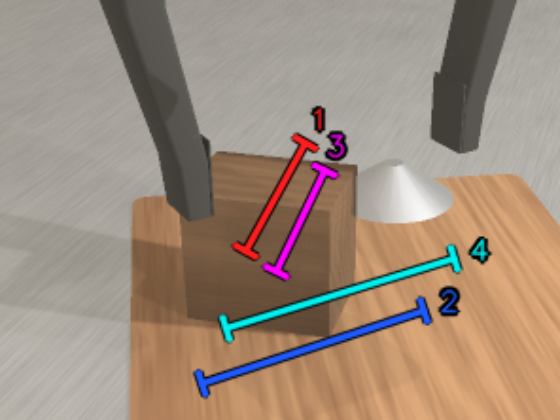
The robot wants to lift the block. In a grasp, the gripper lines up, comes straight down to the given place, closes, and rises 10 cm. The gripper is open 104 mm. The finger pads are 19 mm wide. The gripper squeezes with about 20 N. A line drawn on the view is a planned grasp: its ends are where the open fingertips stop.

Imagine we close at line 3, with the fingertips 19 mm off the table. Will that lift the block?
No.
